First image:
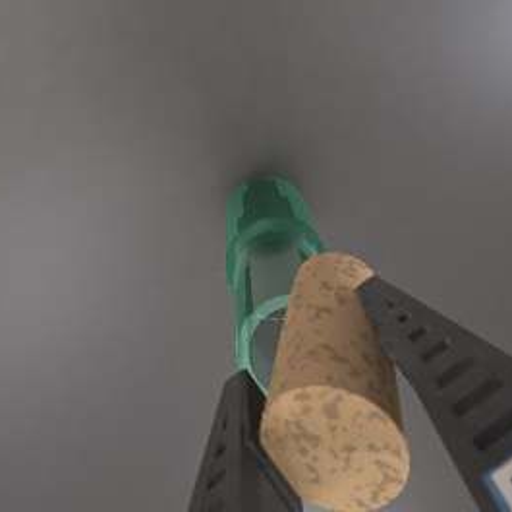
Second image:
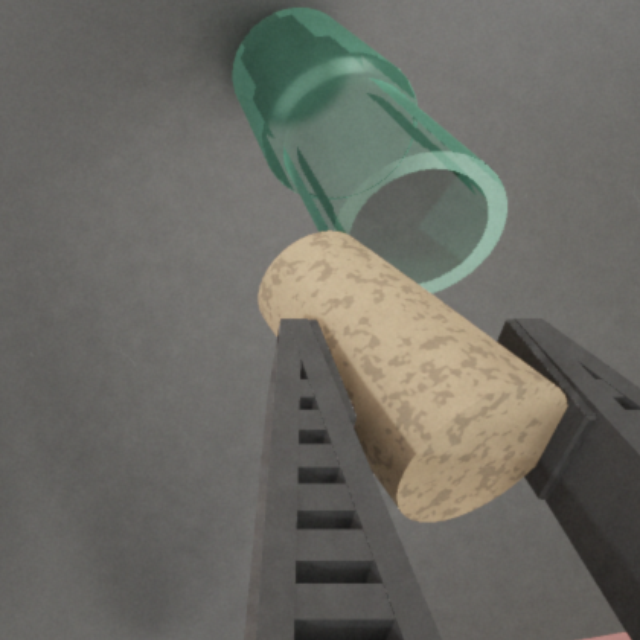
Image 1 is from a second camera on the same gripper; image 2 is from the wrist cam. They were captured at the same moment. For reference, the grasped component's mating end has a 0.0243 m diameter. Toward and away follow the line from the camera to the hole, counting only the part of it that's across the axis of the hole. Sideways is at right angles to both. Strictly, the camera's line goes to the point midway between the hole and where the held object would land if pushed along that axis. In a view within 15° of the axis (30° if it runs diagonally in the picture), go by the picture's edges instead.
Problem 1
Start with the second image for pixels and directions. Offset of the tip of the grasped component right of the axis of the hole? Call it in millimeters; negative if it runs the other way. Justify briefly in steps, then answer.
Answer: Tip at (311, 283), hole at (417, 230)
Gap along the axis ≈ 4.0 mm
Pushed straight in, it lands at (306, 271)
Its miss has a component of 116.2 px left
Scale that way ≈ 5.57 px/mm
Offset = 116.2 / 5.57 = 20.9 mm
Final answer: -20.9
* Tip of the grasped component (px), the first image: (336, 291)
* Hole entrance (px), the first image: (294, 353)
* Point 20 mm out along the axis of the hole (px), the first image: (306, 408)
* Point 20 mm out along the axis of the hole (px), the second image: (468, 294)
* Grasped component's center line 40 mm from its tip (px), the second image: (469, 443)
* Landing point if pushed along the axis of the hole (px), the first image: (333, 283)
